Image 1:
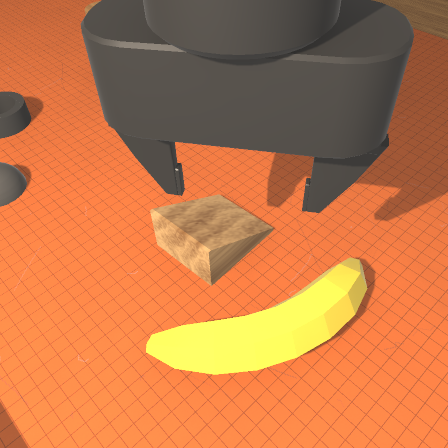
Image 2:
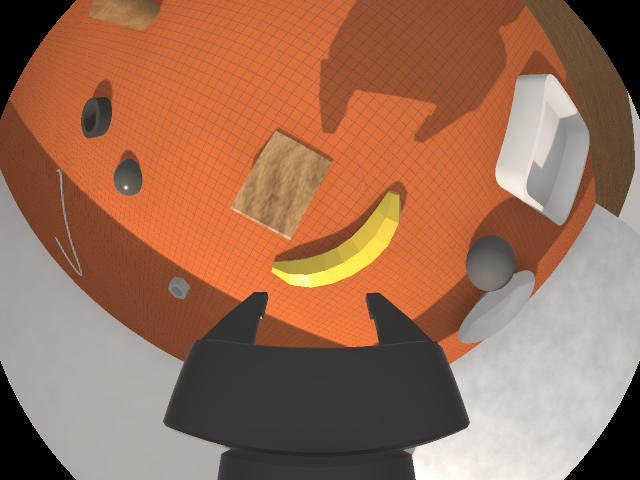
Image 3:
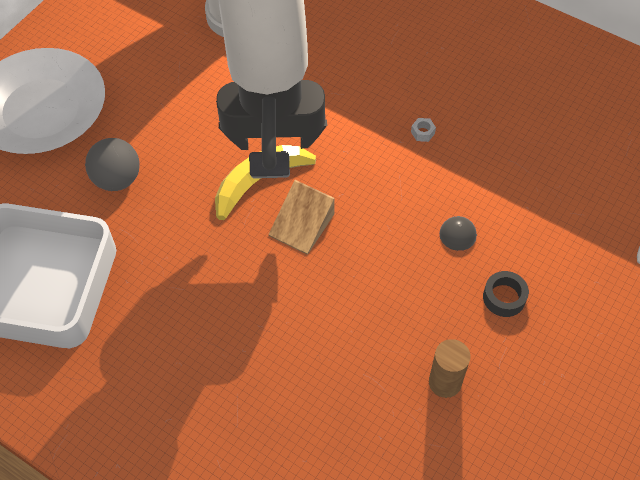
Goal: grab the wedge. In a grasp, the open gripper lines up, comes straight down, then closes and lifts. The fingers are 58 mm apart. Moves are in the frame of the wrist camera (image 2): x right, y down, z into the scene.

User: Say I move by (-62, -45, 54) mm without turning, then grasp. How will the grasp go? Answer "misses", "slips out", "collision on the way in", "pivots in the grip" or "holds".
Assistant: collision on the way in

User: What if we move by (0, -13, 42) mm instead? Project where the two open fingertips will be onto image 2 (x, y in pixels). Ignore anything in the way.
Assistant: (280, 265) and (354, 265)

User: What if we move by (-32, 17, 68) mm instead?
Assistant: (253, 293) and (315, 295)

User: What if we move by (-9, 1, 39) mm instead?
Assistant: (268, 282) and (343, 283)

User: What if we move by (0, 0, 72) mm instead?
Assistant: (286, 275) and (349, 275)

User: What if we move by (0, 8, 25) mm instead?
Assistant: (276, 297) and (358, 297)

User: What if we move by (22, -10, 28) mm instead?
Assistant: (306, 271) and (386, 271)

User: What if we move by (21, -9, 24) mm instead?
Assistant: (306, 273) and (387, 273)

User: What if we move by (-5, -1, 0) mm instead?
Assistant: (260, 292) and (357, 293)
